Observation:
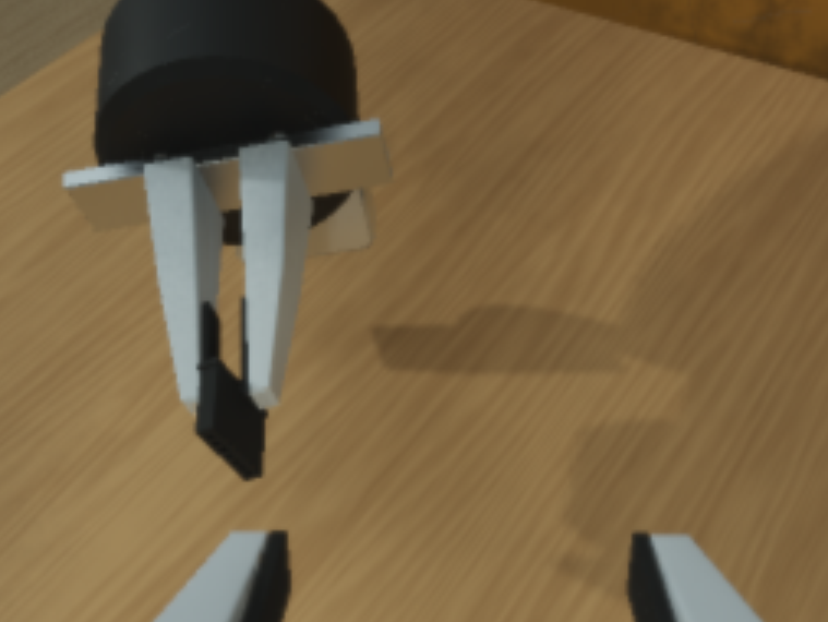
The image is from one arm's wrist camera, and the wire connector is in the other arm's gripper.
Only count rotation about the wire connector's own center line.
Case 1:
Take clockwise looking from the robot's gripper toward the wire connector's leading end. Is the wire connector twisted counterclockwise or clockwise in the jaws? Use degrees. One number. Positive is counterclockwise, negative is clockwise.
-13
